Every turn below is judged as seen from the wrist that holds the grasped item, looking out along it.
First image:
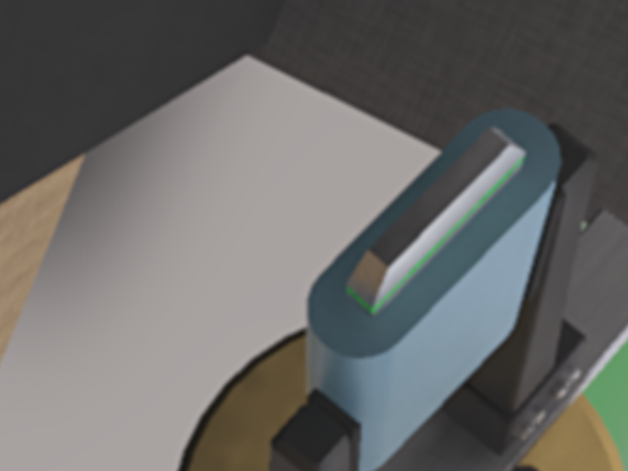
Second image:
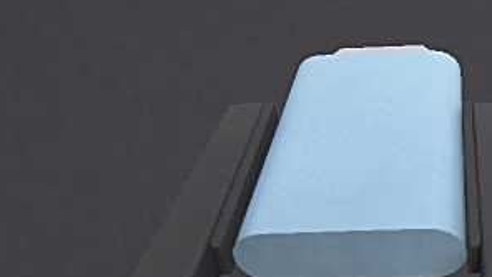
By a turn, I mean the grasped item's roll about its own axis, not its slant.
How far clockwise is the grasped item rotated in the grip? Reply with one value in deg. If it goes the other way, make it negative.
-3
